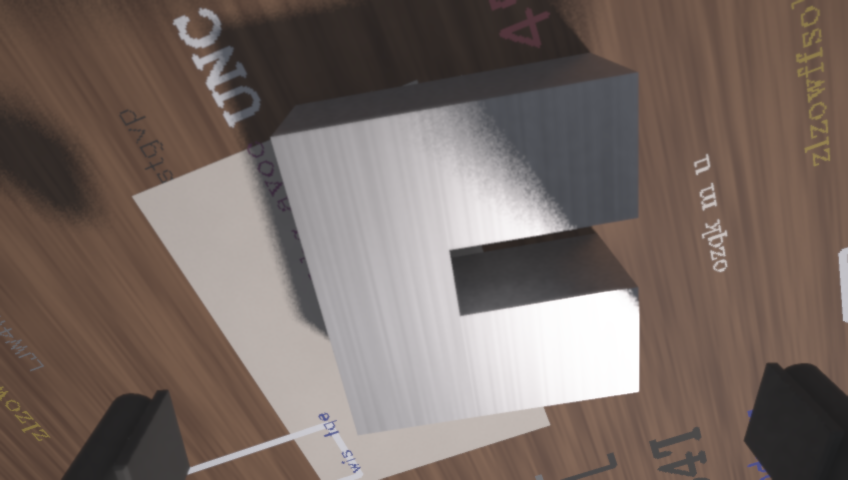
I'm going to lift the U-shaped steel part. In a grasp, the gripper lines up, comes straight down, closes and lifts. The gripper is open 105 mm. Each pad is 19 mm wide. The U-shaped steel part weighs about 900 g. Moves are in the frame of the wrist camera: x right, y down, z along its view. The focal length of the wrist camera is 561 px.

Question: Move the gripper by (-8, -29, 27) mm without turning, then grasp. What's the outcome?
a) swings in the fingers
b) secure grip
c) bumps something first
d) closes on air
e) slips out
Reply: b

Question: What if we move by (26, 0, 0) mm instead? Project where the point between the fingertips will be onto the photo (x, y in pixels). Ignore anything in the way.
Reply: (612, 415)
